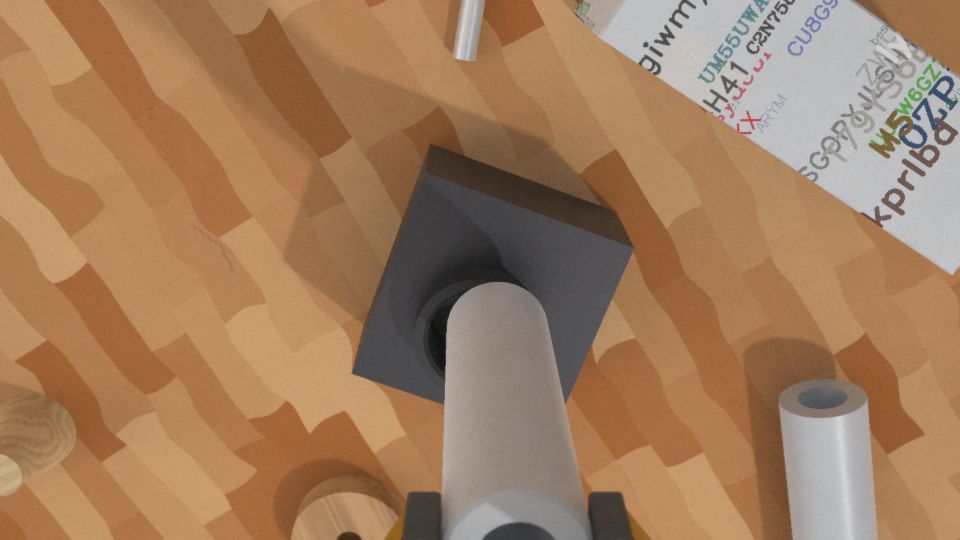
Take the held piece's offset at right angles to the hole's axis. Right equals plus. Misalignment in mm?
4.8 mm
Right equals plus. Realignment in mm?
-4.8 mm
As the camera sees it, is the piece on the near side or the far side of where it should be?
the near side
